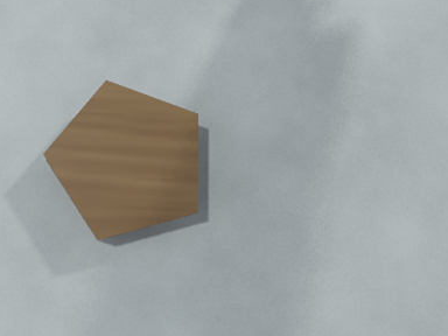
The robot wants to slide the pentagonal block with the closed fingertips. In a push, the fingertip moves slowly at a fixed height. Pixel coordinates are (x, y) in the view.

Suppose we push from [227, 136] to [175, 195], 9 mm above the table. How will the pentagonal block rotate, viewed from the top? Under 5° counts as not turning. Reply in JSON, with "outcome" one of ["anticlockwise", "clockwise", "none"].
{"outcome": "clockwise"}
